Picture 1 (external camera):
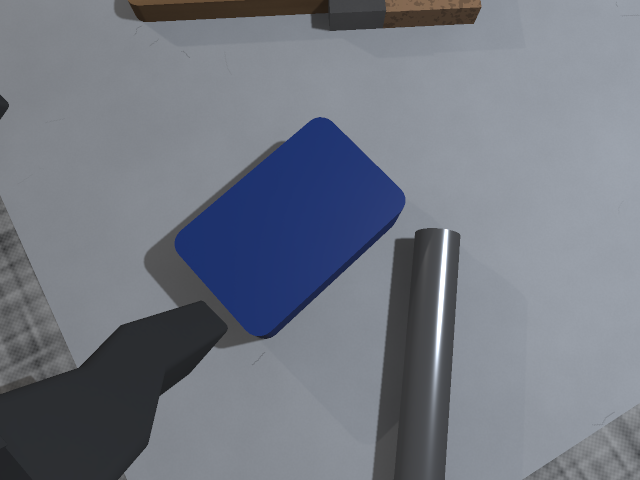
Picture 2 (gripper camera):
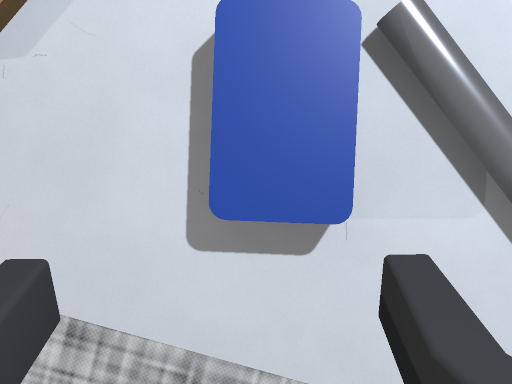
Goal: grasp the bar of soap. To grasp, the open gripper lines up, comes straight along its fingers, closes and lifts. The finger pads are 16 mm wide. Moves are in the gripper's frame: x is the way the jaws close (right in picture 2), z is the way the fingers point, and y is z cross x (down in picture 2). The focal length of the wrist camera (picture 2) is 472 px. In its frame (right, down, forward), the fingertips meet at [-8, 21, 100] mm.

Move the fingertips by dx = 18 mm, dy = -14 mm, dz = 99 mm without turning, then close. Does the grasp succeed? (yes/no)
yes

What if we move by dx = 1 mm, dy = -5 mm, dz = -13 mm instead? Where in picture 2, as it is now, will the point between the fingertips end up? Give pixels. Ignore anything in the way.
[215, 307]

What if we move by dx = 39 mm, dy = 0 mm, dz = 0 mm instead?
[402, 287]

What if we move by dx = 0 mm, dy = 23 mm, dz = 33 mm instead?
[230, 291]

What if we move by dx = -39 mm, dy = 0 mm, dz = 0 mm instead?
[35, 290]

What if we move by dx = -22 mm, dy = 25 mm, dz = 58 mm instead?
[170, 257]

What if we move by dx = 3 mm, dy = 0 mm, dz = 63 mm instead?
[240, 182]

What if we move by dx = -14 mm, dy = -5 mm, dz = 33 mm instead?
[173, 207]
